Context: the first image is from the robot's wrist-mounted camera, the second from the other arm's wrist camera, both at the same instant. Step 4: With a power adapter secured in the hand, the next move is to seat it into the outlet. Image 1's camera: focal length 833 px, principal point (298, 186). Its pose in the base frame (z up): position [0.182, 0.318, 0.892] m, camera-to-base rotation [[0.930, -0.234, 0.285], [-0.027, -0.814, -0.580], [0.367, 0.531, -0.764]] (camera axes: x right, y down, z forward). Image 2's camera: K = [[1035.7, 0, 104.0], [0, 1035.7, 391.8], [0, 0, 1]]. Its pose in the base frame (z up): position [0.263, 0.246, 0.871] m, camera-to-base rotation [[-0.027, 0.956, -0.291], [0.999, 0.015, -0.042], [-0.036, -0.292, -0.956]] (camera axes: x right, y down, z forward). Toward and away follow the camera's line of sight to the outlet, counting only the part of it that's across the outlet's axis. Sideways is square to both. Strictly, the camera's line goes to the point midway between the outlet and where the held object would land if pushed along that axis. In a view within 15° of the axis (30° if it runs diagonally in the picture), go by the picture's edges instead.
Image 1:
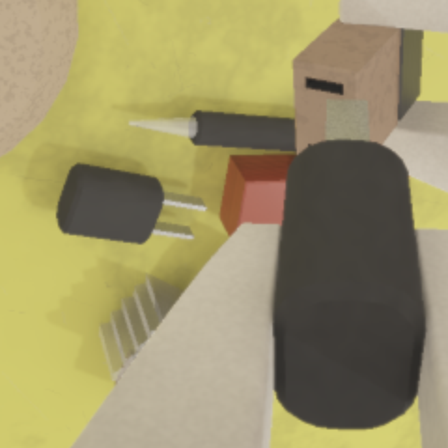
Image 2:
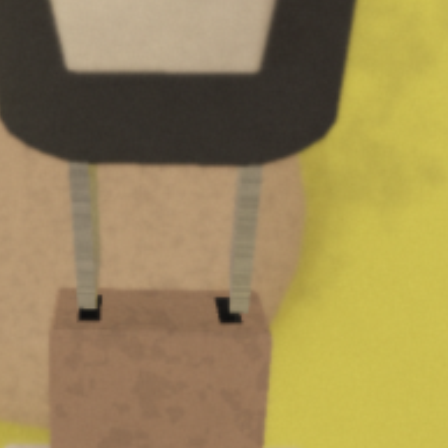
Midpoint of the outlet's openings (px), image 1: (325, 120)
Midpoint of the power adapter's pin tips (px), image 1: (345, 137)
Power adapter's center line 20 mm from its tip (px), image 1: (346, 214)
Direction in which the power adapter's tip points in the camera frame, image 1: [0.04, -0.59, 0.81]
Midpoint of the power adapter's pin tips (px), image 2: (163, 287)
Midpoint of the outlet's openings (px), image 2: (159, 309)
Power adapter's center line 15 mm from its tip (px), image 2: (166, 141)
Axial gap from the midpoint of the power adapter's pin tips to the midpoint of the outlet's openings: 4.0 mm
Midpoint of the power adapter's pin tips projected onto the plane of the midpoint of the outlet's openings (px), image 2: (162, 331)
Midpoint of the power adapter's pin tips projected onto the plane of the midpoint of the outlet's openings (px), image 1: (355, 125)
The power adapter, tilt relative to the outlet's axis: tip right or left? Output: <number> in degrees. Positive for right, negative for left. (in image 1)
-20
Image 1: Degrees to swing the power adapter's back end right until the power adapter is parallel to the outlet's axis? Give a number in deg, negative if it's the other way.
-20
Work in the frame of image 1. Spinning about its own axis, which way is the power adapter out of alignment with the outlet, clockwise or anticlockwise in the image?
It's out clockwise.
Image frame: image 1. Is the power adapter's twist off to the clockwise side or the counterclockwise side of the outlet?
clockwise
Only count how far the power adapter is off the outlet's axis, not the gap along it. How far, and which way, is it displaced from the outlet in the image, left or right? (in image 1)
4.3 mm right
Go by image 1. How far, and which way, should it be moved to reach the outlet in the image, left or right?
4.3 mm left
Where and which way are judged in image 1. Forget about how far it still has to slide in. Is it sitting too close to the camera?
Yes
